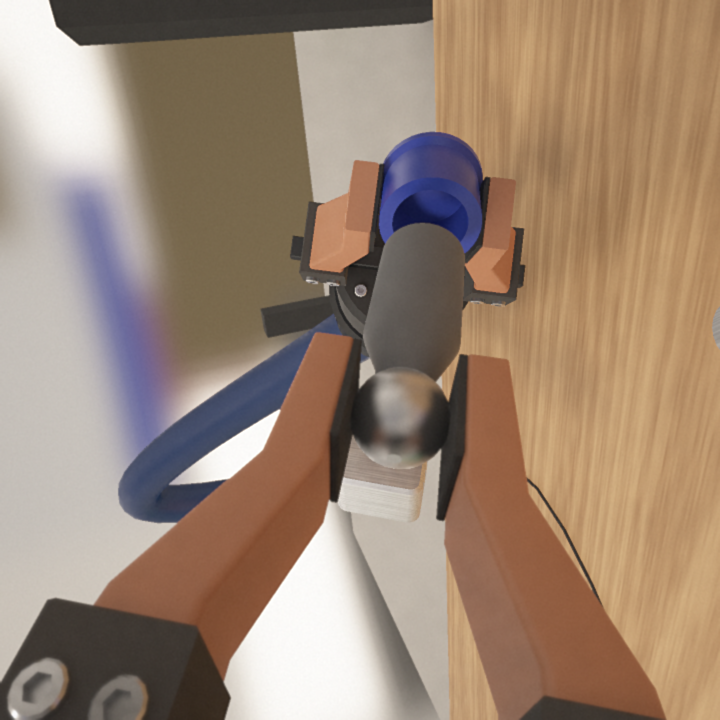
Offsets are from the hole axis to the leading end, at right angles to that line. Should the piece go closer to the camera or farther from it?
Farther

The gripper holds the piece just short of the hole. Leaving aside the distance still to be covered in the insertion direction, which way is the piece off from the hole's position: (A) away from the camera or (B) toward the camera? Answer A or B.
B

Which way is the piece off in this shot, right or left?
It's off to the left.

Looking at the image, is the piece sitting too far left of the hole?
Yes

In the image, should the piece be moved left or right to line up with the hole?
Right

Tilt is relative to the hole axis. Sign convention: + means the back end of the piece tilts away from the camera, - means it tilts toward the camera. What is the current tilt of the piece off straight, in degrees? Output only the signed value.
-2

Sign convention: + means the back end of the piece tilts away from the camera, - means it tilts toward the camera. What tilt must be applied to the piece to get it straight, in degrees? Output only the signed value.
+2

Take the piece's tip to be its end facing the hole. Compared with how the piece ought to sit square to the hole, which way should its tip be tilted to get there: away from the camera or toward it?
Toward it

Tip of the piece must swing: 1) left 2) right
1

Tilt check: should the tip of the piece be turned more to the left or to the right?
left
